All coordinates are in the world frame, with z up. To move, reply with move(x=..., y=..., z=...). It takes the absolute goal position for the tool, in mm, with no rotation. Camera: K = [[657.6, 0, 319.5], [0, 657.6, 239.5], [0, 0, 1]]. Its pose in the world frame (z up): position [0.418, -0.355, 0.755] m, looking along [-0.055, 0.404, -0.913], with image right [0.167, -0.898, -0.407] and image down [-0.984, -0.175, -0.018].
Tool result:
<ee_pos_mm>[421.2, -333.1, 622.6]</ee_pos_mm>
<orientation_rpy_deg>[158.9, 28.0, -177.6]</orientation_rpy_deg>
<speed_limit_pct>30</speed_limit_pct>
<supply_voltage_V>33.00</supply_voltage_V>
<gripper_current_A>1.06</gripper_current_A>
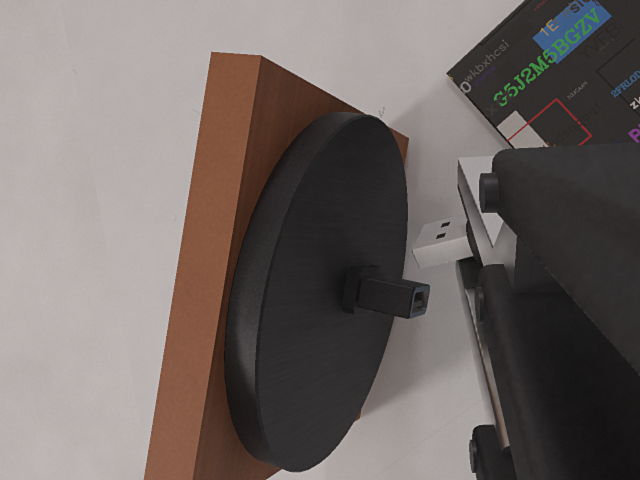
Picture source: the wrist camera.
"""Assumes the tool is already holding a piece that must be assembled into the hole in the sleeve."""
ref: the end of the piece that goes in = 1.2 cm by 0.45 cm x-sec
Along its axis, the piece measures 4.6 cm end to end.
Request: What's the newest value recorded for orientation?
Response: [158.9, 28.0, -177.6]
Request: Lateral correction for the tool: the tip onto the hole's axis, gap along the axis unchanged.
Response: move(x=407.2, y=-333.1, z=600.2)
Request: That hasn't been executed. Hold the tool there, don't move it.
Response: move(x=421.2, y=-333.1, z=622.6)
